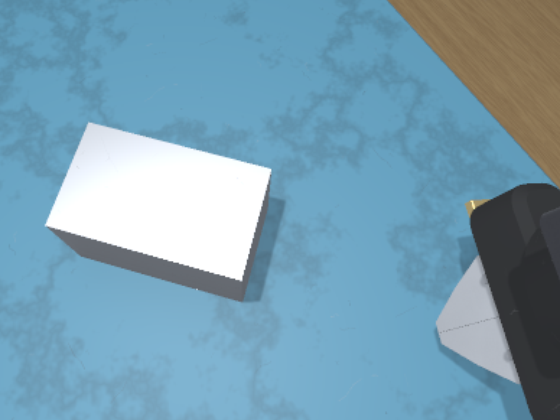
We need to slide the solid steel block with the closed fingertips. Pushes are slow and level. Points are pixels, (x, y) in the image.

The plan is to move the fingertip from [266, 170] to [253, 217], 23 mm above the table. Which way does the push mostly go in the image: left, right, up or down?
down

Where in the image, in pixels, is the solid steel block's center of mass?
[168, 216]

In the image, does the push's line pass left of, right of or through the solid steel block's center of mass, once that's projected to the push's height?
Right of it

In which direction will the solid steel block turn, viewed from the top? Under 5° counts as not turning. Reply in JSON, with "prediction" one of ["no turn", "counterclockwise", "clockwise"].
{"prediction": "clockwise"}
